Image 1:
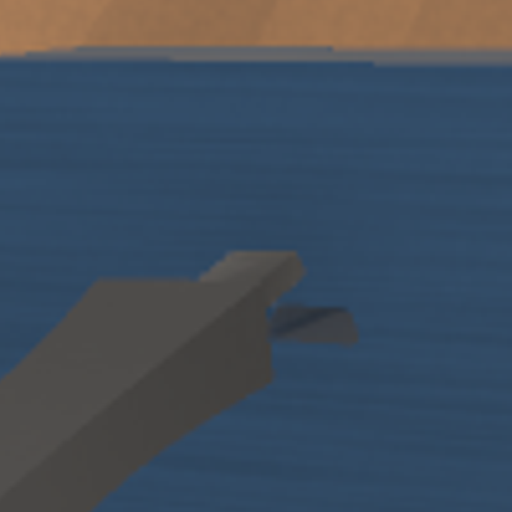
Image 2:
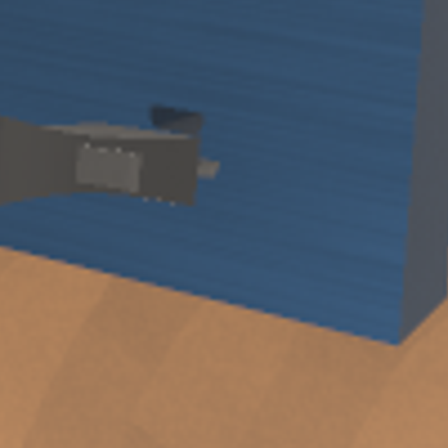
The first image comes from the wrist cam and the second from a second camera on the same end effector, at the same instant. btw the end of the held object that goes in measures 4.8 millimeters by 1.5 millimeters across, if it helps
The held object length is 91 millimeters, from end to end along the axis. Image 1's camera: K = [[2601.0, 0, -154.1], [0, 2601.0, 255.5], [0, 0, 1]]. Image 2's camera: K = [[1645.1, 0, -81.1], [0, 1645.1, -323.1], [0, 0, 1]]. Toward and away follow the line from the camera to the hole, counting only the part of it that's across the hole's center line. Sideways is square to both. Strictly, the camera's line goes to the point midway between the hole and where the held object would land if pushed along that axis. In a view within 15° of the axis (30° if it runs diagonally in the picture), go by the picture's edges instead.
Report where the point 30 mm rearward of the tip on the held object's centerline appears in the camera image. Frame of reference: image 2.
[65, 158]
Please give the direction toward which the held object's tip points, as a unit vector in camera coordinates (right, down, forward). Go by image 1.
[0.47, -0.27, 0.84]
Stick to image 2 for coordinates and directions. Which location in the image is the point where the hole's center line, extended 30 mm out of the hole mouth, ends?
[35, 167]
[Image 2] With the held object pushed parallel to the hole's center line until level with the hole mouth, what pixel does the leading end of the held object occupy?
[198, 165]
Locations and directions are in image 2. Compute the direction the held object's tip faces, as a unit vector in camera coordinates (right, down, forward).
[0.47, 0.27, 0.84]
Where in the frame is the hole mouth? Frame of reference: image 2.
[176, 120]
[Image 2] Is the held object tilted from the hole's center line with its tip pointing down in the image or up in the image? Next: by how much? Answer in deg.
down, 8 degrees
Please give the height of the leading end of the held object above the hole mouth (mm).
1 mm
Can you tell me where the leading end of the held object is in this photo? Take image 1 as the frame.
[266, 262]
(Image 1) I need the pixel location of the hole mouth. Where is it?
[312, 324]
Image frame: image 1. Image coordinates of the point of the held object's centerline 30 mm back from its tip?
[57, 433]
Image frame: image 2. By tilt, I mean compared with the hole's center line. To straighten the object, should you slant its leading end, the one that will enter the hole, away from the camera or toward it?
toward
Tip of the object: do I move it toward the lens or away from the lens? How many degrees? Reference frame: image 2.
Toward the lens, 5°
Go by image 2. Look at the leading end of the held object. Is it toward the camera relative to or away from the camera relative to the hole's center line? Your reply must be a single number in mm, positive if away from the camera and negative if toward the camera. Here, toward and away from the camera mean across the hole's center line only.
0
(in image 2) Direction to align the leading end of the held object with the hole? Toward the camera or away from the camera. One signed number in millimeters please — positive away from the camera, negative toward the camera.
0
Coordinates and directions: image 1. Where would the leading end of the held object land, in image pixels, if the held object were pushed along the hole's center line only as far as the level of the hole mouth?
[272, 260]
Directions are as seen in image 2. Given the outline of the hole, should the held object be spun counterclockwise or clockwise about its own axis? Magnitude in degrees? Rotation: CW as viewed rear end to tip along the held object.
clockwise, 3 degrees
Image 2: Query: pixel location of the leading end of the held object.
[194, 166]
